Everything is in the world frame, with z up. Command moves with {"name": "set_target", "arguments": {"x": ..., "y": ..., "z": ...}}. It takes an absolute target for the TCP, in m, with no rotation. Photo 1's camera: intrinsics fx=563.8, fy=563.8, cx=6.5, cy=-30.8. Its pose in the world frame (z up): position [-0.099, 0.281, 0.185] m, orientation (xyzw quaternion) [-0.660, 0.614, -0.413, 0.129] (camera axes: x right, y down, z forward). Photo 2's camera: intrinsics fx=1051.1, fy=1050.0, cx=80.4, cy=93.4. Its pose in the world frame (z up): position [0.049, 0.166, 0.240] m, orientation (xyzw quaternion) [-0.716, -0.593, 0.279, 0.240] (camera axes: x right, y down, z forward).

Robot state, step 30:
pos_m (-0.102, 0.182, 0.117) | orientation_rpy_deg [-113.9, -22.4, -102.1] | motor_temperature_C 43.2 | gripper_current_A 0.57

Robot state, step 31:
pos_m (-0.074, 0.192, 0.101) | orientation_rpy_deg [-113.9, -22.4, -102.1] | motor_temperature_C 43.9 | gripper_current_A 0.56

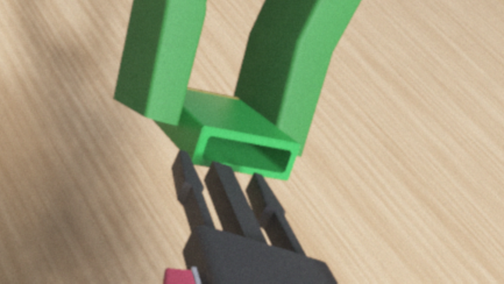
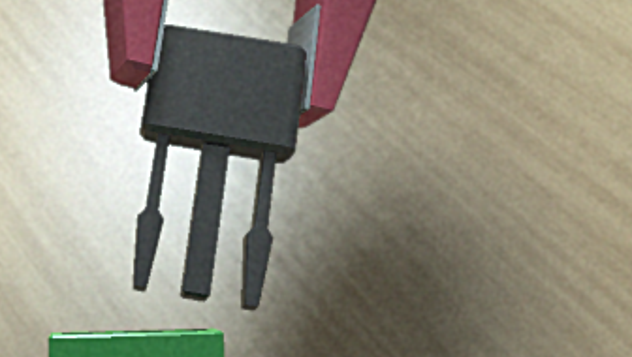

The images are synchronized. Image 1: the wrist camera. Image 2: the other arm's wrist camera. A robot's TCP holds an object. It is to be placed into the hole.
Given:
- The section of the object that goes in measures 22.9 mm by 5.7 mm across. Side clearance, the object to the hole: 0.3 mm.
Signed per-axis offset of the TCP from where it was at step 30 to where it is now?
(0.028, 0.010, -0.016)

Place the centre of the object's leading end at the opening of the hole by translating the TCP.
{"name": "set_target", "arguments": {"x": -0.069, "y": 0.181, "z": 0.102}}
